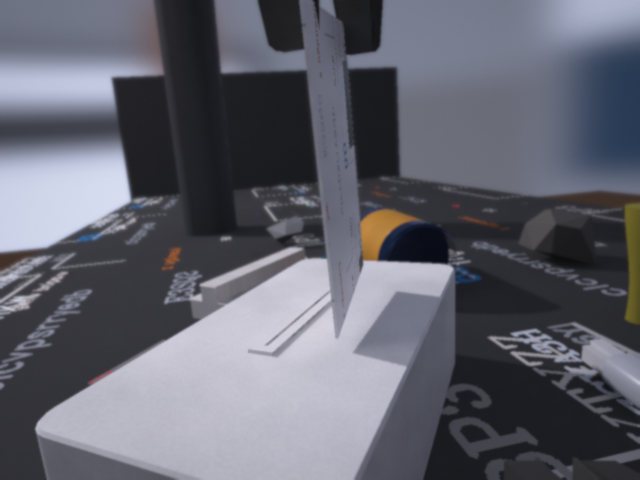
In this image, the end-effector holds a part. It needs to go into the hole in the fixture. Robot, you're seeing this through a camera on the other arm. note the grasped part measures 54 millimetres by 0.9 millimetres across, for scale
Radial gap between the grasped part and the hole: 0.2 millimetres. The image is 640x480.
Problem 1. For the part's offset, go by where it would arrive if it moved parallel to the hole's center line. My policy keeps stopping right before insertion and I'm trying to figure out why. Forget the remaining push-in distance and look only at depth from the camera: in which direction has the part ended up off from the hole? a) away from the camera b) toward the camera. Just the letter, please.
b
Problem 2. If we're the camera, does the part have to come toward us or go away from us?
away from us
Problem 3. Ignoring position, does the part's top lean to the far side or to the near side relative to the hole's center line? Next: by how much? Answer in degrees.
Near side, 6 degrees
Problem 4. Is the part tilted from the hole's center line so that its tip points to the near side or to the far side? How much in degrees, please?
Far side, 6 degrees
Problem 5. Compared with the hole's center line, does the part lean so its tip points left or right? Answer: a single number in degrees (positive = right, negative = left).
2
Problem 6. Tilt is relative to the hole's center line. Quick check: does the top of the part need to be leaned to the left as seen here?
No.
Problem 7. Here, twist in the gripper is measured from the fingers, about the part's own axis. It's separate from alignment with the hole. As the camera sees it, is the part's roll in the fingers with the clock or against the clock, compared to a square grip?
against the clock
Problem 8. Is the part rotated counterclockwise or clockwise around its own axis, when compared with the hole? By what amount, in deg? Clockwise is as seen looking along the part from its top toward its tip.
Counterclockwise, 10 degrees
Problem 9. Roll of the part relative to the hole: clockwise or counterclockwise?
Counterclockwise
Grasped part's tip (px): [351, 295]
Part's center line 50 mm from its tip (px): [338, 144]
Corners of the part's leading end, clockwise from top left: [360, 266], [363, 266], [339, 336], [336, 336]
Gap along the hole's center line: 5.2 mm
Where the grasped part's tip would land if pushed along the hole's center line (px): [352, 310]
